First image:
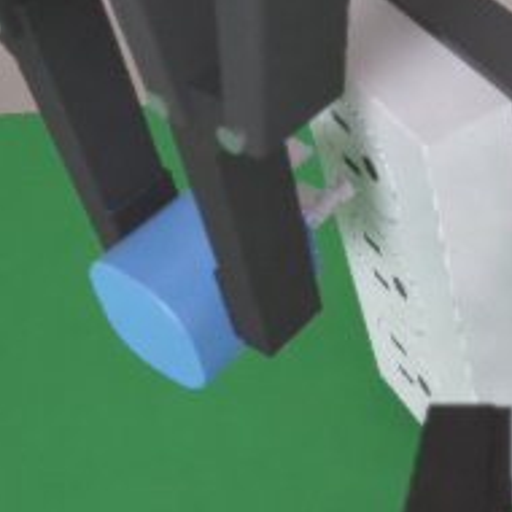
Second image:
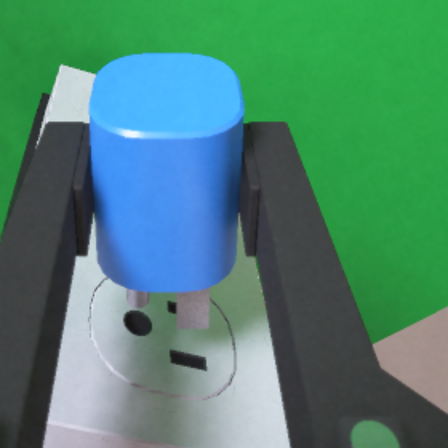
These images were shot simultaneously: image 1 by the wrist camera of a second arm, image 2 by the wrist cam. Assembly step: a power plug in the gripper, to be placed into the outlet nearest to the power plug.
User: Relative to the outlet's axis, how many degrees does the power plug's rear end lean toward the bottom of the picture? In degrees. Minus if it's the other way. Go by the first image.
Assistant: +12
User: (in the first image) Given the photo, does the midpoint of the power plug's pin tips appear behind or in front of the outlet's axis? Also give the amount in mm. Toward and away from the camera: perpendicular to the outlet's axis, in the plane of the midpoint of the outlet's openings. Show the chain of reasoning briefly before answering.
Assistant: The first image: tip at (326, 174), outlet at (357, 155)
The second image: tip at (166, 300), outlet at (163, 328)
Let g be the gap along the axis, d the offset away from the first image's camera, and s the offset downward in the first image
s ≈ 0.7 mm
In the first image it looks 7.8 mm out along the axis: 0.96 g + 0.27 d = 7.8
In the second image it looks -1.9 mm across the axis (right is positive): 0.45 d - 0.89 s = -1.9
Solving: g = 8.9 mm, d = -2.8 mm
Final answer: In front, 2.8 mm
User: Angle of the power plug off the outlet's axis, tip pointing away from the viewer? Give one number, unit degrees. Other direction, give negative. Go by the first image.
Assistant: +16
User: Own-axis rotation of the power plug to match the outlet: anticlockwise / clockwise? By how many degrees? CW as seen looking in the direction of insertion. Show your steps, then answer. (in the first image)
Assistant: Across its tip, its midline runs from (297, 161) to (354, 188)
Matched to the outlet, that would run from (298, 162) to (354, 187)
So it's rolled about 2° clockwise
Final answer: Anticlockwise, 2°
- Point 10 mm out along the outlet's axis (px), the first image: (317, 175)
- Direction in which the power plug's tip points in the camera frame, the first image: [0.56, -0.58, 0.59]
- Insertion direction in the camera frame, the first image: [0.80, -0.45, 0.39]
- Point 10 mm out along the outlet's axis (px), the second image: (179, 294)
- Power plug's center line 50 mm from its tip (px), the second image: (166, 89)
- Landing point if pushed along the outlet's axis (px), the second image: (152, 331)
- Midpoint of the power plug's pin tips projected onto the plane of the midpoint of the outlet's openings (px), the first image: (362, 156)
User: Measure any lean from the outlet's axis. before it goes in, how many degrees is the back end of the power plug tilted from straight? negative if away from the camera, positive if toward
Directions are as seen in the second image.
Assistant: +8°
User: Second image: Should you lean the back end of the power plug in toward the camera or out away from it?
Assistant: away
